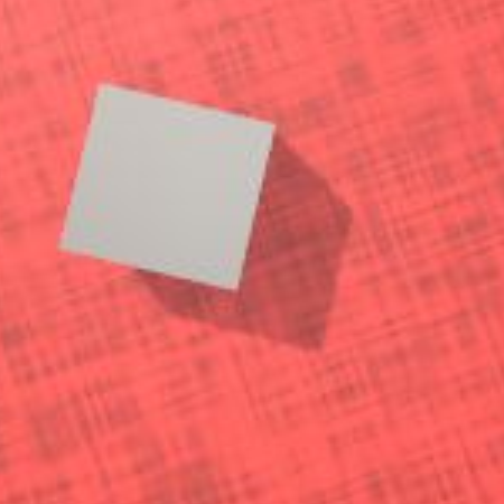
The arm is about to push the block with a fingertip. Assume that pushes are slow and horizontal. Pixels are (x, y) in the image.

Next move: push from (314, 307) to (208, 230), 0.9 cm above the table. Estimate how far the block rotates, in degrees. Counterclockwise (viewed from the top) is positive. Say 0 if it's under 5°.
-8
